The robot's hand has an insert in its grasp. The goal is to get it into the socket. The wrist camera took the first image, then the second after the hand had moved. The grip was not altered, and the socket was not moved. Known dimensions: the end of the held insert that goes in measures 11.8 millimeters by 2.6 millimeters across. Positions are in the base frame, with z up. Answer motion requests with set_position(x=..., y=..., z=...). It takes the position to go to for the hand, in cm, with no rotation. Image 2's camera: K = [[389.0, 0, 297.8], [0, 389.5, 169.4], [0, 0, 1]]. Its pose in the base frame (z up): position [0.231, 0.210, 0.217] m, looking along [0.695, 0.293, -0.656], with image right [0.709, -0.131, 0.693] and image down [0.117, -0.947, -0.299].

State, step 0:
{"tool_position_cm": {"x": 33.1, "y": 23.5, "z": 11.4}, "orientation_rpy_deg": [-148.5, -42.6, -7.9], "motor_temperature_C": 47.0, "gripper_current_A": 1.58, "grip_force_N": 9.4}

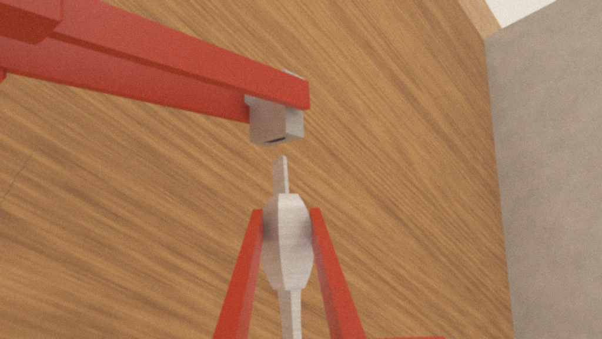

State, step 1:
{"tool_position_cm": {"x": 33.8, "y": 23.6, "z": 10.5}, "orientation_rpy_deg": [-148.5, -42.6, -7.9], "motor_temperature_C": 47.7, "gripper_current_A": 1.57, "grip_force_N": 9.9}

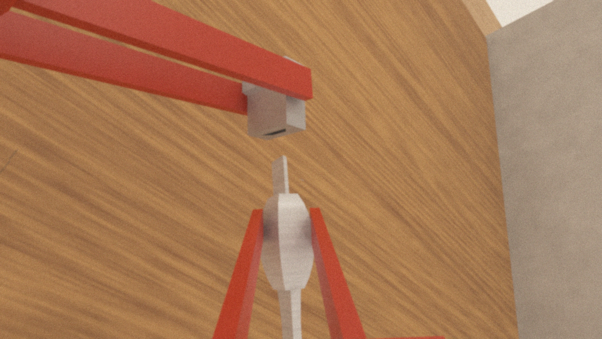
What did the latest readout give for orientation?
[-148.5, -42.6, -7.9]

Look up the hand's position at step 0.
{"x": 33.1, "y": 23.5, "z": 11.4}

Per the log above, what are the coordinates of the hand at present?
{"x": 33.8, "y": 23.6, "z": 10.5}
